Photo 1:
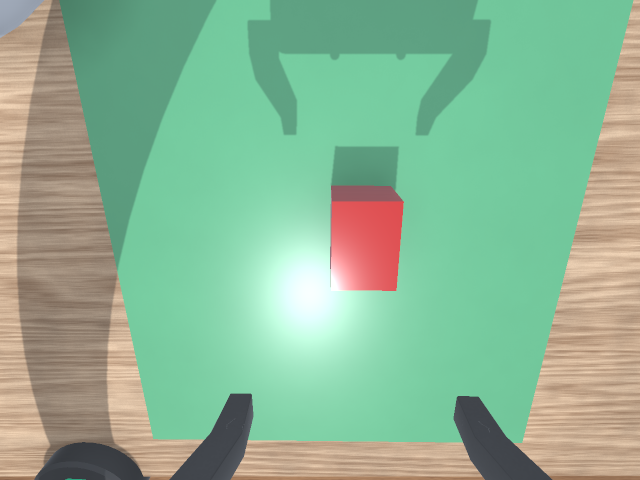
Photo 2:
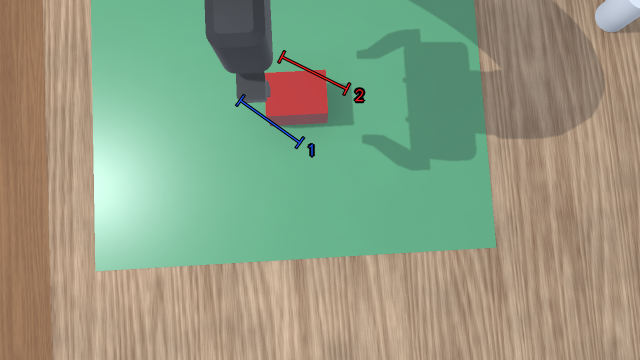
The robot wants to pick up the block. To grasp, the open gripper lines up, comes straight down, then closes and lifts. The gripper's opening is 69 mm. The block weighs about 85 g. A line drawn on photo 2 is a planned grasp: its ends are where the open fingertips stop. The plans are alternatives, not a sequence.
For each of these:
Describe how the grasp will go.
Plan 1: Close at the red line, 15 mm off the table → It slips out as the fingers close.
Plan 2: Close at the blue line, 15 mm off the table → It slips out as the fingers close.
